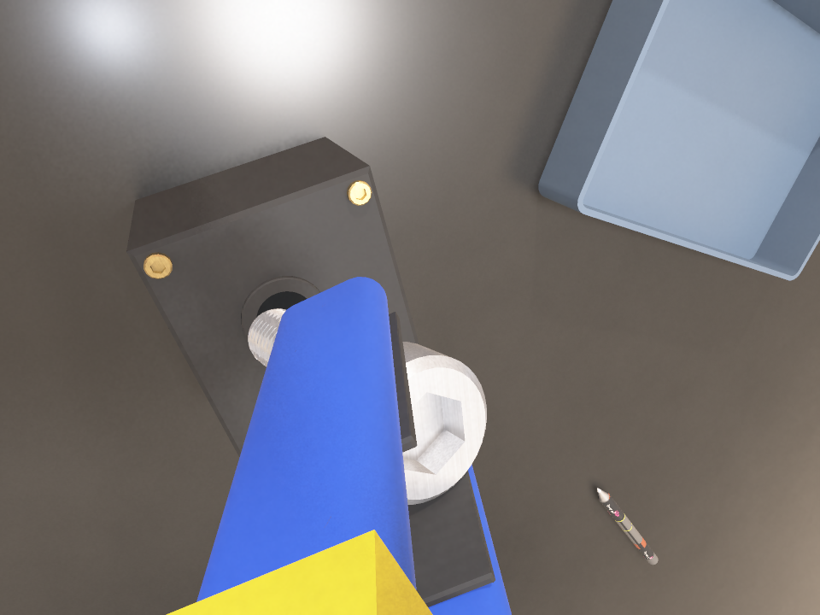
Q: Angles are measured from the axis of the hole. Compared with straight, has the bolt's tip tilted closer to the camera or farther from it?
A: Farther from the camera.
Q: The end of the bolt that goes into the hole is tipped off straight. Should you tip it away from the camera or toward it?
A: toward
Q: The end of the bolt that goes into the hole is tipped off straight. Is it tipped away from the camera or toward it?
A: away
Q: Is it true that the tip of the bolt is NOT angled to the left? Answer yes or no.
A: no
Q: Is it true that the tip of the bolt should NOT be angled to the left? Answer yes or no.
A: yes
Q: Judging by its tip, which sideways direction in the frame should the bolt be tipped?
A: Right
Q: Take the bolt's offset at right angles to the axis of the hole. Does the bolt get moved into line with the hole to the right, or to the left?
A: right
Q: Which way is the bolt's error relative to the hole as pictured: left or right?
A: Left
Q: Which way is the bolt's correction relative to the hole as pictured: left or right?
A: Right
